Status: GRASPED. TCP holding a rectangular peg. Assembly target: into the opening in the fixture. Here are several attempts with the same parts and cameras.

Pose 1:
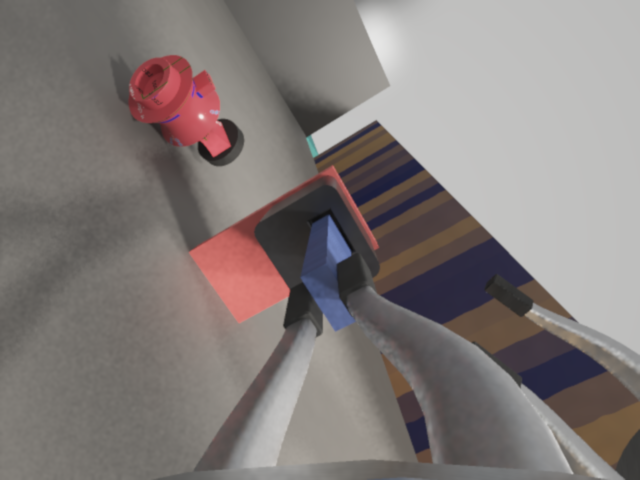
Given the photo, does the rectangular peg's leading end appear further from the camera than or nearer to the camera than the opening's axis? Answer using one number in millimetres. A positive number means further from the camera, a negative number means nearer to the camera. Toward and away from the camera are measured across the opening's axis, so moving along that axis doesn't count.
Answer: 0

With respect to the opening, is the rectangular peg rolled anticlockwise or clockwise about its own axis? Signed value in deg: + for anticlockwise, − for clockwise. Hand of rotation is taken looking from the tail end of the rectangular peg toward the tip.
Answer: 0

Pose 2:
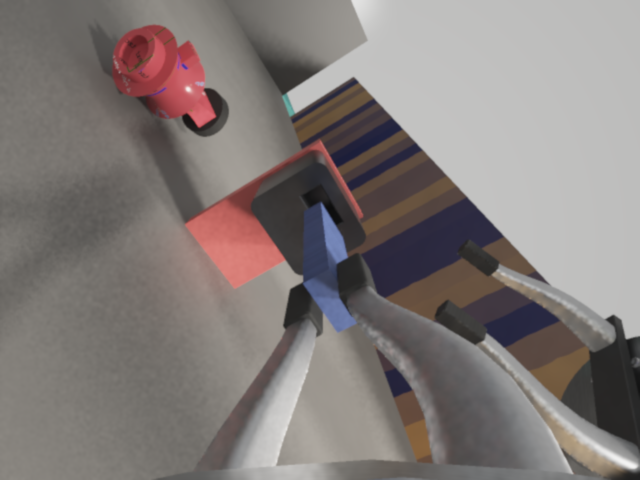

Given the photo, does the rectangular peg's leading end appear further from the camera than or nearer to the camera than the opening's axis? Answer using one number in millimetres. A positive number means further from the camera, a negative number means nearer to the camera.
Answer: 0

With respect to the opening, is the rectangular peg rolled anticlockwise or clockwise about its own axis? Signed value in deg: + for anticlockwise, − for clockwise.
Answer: 0

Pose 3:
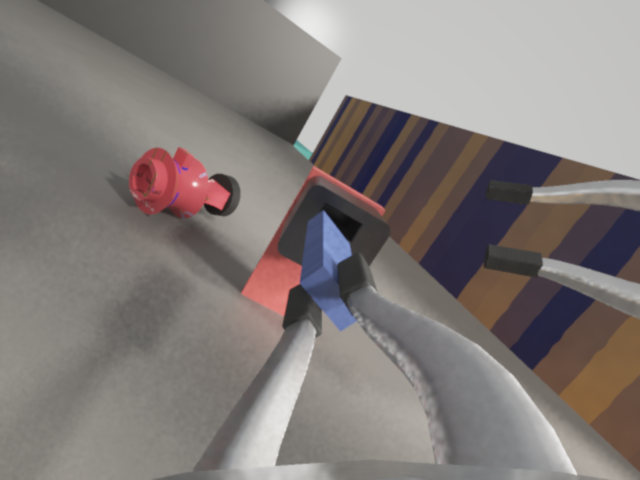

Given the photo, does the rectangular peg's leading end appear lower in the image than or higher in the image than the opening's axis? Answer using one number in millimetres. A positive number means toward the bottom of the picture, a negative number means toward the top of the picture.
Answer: -3

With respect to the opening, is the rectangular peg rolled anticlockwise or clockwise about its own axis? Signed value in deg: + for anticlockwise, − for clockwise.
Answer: -23

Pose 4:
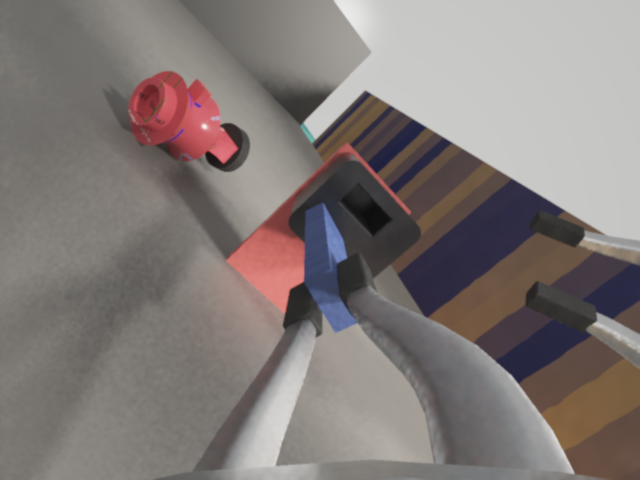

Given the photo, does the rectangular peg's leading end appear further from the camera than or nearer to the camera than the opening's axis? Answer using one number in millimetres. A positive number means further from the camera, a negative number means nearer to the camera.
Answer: 1

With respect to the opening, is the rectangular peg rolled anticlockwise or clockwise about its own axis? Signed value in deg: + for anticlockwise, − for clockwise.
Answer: -16

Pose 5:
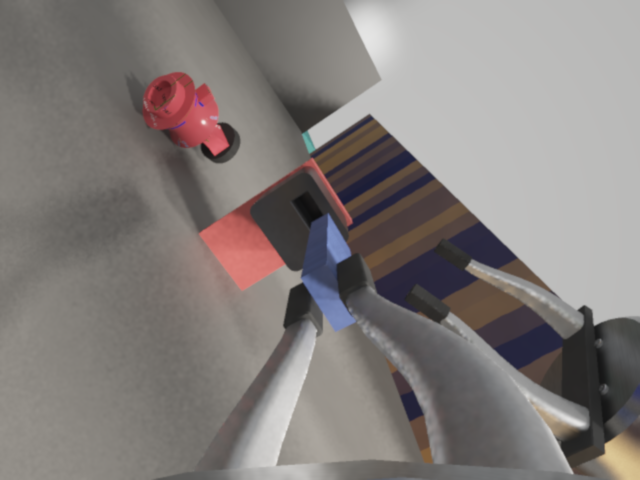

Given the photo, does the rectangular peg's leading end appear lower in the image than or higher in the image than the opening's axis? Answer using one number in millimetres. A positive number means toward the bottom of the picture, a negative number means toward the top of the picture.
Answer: -1

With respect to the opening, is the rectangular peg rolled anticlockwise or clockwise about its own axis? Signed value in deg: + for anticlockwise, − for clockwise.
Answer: -2

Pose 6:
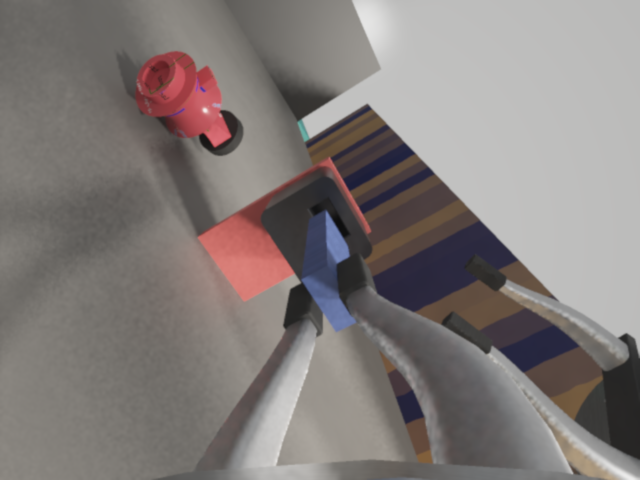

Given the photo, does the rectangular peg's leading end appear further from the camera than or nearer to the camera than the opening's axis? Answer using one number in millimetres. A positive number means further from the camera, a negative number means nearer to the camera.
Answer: -2

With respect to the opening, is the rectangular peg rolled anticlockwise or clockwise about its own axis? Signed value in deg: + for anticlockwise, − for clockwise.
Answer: 0

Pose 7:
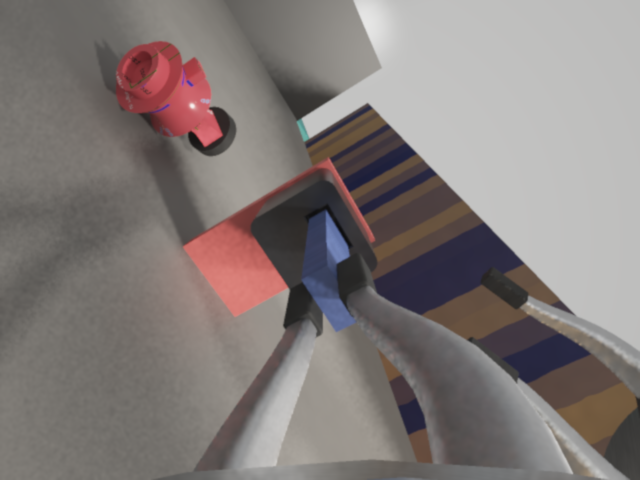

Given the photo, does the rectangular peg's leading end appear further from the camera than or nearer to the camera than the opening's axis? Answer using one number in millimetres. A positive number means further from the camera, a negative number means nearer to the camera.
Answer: 0

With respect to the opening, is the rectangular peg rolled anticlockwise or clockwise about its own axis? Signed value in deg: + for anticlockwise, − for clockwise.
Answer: 0

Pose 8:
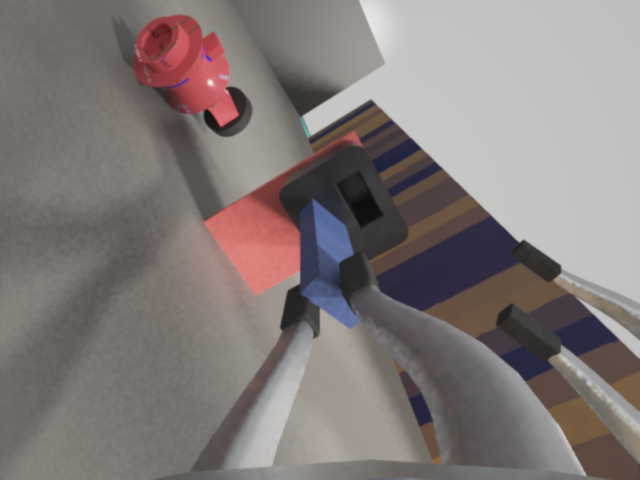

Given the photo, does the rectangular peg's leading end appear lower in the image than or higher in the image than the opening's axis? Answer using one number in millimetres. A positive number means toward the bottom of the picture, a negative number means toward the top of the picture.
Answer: 8

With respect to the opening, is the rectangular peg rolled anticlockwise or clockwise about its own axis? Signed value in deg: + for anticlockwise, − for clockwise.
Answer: 18
